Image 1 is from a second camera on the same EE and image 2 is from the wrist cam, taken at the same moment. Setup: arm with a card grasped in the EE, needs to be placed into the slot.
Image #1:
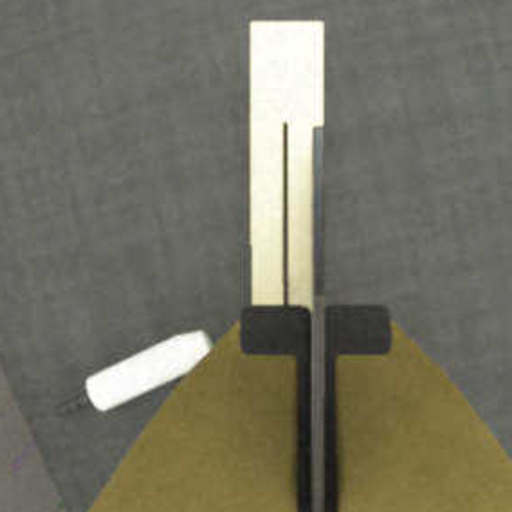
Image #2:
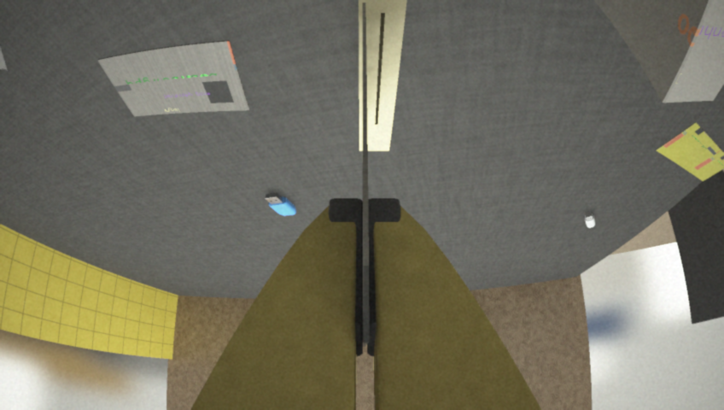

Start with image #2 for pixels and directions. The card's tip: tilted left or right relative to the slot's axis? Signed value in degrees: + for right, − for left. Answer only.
0.0
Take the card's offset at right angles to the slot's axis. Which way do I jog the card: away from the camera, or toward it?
away
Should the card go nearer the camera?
No
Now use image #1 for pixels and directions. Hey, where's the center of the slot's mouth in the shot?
[285, 260]
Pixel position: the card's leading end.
[313, 280]
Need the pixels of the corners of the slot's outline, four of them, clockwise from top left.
[282, 126], [288, 126], [289, 387], [283, 387]
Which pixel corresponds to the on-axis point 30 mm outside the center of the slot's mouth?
[279, 290]
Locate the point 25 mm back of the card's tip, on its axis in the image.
[313, 308]
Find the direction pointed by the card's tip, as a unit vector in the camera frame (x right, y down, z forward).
[0.00, -0.23, 0.97]
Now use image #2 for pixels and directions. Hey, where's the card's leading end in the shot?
[363, 69]
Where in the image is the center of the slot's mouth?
[379, 77]
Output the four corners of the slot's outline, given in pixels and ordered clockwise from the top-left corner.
[380, 15], [384, 15], [378, 123], [375, 123]
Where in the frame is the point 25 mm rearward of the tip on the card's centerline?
[364, 125]
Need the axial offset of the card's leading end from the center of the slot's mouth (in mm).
0
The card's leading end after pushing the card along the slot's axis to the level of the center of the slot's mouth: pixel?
[363, 68]
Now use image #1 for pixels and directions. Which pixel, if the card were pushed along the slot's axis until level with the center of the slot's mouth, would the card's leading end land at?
[313, 280]
